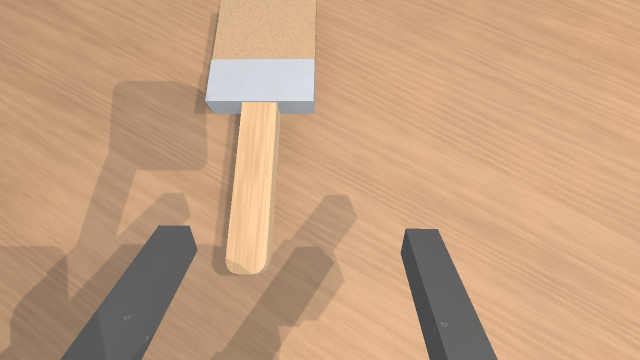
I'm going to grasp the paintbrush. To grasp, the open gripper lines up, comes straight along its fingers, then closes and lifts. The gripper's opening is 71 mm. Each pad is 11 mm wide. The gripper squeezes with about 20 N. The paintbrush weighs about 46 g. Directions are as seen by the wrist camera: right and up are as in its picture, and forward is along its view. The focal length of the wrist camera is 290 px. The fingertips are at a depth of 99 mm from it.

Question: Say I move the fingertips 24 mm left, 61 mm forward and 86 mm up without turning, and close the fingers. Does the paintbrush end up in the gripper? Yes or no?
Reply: Yes
